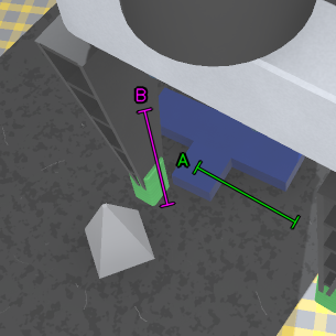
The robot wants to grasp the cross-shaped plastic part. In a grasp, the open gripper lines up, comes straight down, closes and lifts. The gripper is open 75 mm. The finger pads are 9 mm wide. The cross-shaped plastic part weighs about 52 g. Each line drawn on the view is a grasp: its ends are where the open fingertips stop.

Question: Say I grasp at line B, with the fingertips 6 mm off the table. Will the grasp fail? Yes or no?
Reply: Yes
